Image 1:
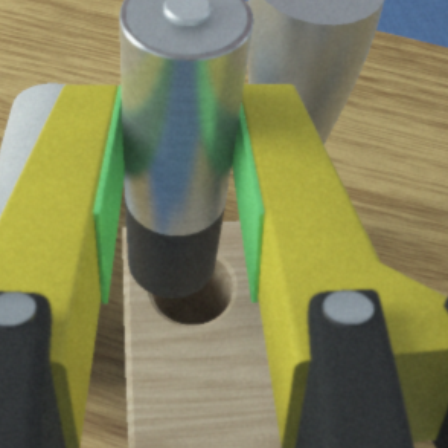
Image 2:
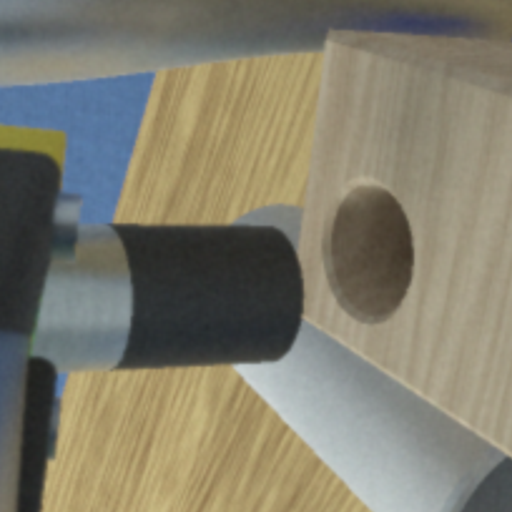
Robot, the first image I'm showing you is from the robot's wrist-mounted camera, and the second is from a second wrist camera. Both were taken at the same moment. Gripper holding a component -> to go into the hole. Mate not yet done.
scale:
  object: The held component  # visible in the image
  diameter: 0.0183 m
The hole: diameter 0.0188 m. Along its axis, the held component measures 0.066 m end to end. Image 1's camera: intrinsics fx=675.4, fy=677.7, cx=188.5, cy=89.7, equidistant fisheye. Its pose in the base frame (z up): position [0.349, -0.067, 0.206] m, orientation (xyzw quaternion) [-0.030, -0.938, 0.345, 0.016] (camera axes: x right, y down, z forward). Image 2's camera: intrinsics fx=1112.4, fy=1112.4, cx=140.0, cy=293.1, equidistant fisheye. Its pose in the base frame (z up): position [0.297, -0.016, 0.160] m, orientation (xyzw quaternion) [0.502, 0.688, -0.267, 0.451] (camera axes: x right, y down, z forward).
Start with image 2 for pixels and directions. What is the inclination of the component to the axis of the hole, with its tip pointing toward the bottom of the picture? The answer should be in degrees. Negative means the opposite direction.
4

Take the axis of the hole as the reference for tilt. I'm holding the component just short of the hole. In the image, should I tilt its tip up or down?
Up

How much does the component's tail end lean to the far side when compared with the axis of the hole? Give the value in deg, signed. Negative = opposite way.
3

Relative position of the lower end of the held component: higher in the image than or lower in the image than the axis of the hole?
Lower

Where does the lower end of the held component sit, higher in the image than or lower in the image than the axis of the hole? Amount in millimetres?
Lower, 4.7 mm
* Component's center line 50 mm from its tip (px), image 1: (182, 90)
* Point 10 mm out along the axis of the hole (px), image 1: (193, 267)
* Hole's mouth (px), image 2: (365, 250)
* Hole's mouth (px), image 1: (192, 285)
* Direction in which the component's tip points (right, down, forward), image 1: [-0.05, 0.70, 0.71]
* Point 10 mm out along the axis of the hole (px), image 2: (308, 255)
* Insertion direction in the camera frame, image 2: [0.89, -0.09, 0.45]
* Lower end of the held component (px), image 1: (171, 260)
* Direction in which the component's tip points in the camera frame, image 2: [0.91, -0.02, 0.41]
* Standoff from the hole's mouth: 16.3 mm
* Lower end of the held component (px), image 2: (269, 294)
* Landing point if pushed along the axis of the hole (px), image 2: (365, 284)
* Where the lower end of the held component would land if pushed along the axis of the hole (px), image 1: (172, 291)
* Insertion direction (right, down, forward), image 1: [-0.01, 0.65, 0.76]

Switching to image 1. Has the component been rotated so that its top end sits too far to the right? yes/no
yes

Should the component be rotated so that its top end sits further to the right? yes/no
no
